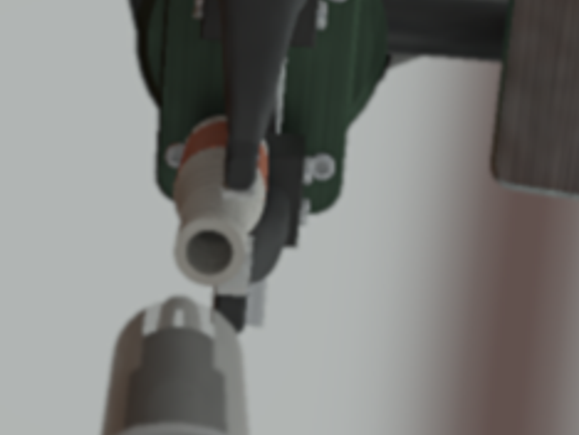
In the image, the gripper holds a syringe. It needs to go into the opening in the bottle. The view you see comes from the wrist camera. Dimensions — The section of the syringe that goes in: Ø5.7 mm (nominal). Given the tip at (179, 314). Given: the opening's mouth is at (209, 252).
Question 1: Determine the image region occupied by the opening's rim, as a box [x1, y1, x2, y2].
[185, 229, 233, 275]
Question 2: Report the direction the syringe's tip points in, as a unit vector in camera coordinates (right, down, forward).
[0.03, -0.23, 0.97]
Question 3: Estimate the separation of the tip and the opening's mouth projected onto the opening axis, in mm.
24.7 mm
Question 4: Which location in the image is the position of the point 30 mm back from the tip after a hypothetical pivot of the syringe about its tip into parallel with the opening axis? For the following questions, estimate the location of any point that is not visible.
(158, 419)
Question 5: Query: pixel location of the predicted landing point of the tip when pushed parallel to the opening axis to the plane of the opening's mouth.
(192, 248)
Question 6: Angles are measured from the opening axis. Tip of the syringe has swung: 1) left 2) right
1
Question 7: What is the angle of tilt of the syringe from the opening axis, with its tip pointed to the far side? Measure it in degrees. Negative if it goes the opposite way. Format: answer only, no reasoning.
3
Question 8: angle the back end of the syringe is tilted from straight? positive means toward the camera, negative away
+3°
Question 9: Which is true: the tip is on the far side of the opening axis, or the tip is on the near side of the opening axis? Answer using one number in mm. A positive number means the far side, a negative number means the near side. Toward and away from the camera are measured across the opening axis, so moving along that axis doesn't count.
-0.2
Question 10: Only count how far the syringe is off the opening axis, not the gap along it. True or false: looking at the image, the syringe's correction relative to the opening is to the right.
True
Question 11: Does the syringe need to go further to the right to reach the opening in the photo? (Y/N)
Y
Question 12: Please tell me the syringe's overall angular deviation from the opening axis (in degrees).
4 deg
